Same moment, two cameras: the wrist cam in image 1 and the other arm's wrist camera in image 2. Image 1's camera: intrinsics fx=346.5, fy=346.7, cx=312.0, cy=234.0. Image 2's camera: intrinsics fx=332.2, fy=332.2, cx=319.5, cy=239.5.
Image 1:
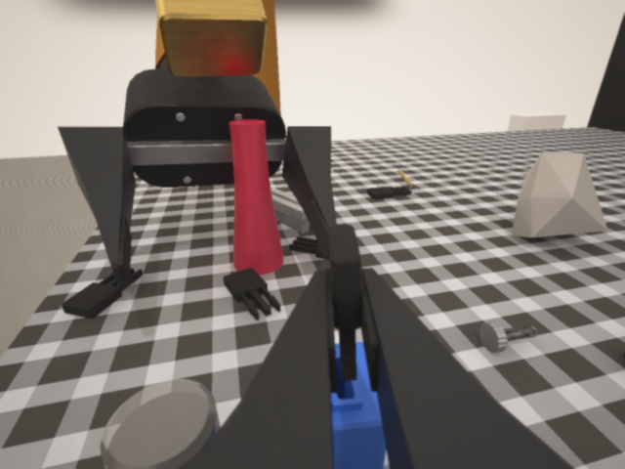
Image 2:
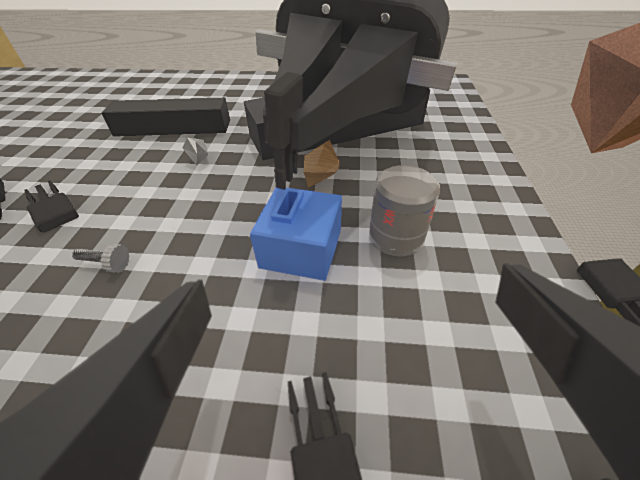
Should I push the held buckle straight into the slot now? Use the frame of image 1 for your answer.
Not yet. Swing the held buckle's top 4° to the right, pivoting on its lower end. Twist it 6° anticlockwise, as seen from its top. Move the held buckle 0.15 cm to the left and 0.35 cm away from the viewer. Then guide it straight in.
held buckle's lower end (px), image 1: [347, 361]
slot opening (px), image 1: [342, 376]
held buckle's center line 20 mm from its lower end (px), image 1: [345, 313]
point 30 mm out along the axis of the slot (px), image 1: [345, 307]
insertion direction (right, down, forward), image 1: [0.00, 0.90, 0.44]
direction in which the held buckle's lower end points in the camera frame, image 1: [0.07, 0.89, 0.44]
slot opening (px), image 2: [288, 202]
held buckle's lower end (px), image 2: [286, 179]
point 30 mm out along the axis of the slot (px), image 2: [281, 147]
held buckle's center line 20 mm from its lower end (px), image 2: [285, 141]
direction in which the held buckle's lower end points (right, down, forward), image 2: [-0.05, 0.69, 0.73]
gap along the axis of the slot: 1.09 cm
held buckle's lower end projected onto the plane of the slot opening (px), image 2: [288, 197]
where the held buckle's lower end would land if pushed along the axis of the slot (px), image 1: [346, 385]

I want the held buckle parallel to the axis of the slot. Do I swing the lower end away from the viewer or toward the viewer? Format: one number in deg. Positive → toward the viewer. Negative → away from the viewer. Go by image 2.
1
